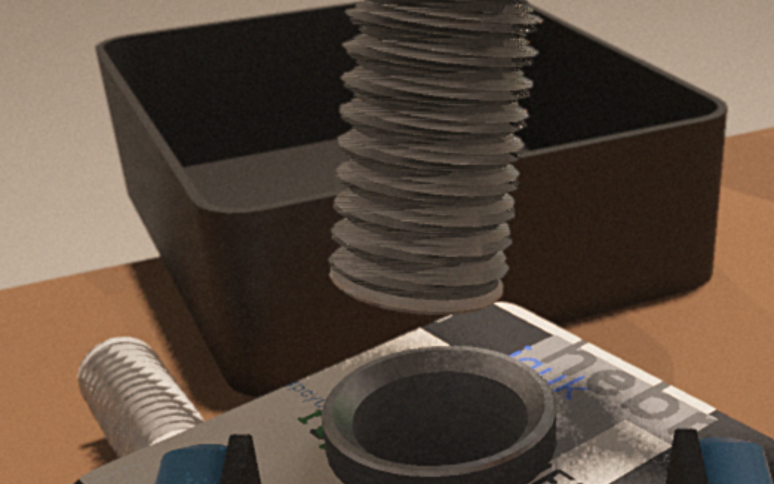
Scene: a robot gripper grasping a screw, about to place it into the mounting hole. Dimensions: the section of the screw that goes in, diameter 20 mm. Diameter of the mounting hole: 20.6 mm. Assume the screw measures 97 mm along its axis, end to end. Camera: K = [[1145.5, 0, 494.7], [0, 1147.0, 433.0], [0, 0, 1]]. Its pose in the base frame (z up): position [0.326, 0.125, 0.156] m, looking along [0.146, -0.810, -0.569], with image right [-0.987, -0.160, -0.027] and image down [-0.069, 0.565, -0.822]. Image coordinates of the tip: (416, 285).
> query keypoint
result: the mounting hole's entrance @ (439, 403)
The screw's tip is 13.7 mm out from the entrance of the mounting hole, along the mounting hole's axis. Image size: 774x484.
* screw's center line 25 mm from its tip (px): (440, 52)
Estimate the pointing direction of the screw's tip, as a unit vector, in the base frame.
[0.13, 0.18, -0.98]
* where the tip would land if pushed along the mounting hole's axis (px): (424, 389)
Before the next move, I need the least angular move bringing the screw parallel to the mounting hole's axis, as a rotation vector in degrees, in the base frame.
[-10, 7, 0]
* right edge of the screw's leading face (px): (496, 293)
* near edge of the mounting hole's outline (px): (443, 454)
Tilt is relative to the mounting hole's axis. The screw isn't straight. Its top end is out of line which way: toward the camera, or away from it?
away
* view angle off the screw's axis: 71.4°
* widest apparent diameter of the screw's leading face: 163 px
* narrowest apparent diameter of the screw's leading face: 52 px
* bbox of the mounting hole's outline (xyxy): [350, 357, 527, 454]
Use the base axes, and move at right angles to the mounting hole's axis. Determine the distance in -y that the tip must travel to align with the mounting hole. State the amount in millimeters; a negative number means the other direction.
-3
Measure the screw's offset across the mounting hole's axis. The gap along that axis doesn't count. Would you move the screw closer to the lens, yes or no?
Yes
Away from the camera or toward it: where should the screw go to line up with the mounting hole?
Toward it
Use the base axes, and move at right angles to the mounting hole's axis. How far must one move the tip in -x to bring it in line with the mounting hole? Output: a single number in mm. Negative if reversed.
2
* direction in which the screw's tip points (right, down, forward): [-0.13, 0.89, 0.43]
